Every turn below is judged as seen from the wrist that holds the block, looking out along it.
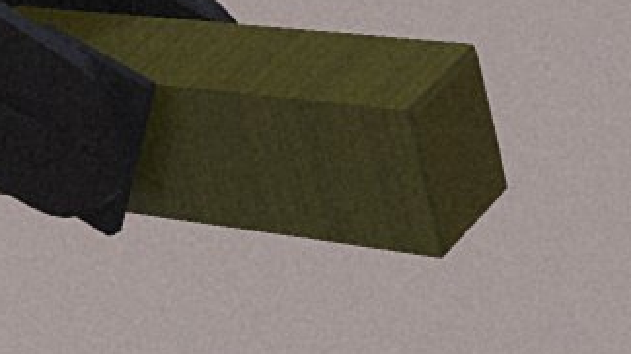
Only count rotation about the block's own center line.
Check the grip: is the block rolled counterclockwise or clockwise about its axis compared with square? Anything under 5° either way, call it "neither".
clockwise
